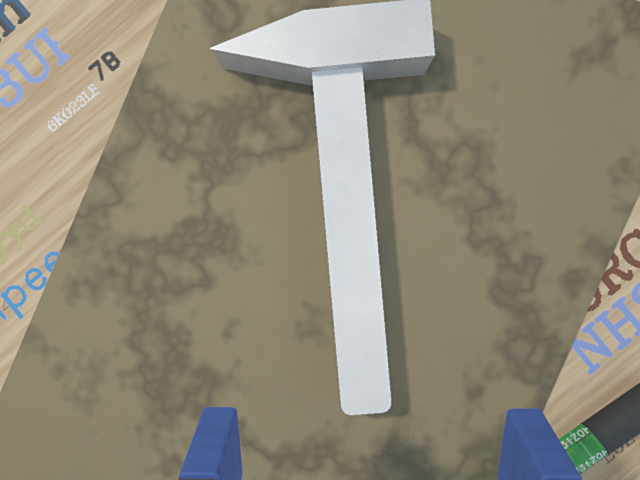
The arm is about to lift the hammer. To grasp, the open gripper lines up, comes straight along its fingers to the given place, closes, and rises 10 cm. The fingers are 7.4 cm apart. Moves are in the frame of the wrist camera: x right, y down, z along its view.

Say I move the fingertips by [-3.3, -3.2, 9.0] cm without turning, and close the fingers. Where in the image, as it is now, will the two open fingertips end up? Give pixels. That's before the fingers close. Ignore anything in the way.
[203, 293] and [359, 293]

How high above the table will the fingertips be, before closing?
0.6 cm

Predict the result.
A finger hits the hammer on the way in.
